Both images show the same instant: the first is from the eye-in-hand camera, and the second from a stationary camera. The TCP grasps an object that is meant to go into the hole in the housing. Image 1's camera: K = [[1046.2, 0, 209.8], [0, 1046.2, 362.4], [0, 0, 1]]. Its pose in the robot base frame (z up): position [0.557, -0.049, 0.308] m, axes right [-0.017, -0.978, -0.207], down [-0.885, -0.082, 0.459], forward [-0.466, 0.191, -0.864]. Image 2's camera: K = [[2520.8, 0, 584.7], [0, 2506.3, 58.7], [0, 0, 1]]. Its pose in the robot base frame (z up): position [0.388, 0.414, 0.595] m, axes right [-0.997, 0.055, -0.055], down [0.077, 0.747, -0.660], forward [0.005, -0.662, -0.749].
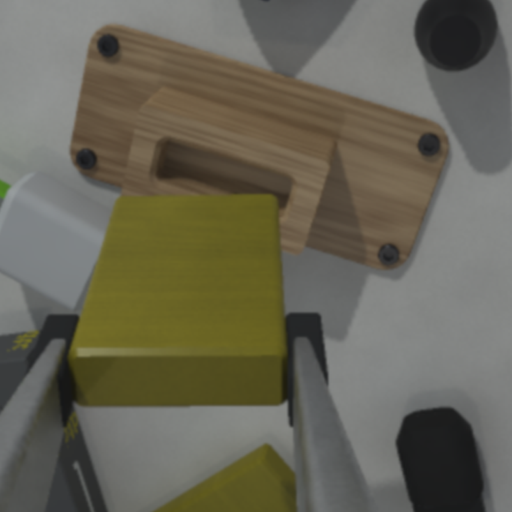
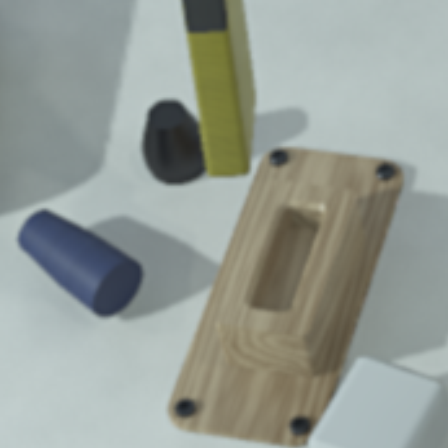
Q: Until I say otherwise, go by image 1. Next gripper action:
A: Tilt the object's tail end 10 deg left and 2 deg up in the image, pivoting on its tip. Roll it 15 deg clockwise, as seen from its tail end. Shift the object 3.9 mm left and 7.2 mm down in the image. Then slide it straight in.
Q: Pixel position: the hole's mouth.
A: (222, 181)
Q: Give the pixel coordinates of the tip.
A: (196, 217)
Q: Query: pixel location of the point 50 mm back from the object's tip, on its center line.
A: (183, 330)
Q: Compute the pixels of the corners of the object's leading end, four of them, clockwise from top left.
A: (119, 198), (273, 196), (273, 236), (122, 237)
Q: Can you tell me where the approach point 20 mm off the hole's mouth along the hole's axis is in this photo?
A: (205, 207)
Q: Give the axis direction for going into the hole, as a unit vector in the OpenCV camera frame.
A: [0.21, -0.46, 0.86]
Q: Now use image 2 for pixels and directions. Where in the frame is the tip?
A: (232, 136)
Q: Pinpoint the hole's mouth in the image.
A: (286, 255)
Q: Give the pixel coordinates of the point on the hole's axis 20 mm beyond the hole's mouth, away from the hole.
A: (275, 209)
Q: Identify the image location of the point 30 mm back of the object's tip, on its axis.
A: (219, 44)
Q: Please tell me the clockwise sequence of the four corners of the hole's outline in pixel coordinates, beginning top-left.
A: (284, 202), (324, 208), (288, 310), (247, 304)
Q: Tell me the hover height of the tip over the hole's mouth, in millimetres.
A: 46.4 mm
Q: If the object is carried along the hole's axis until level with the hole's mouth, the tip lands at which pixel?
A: (260, 245)
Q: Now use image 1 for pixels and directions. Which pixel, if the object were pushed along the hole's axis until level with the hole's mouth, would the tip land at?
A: (237, 154)
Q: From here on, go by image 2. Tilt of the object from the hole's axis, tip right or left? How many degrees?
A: Left, 4 deg
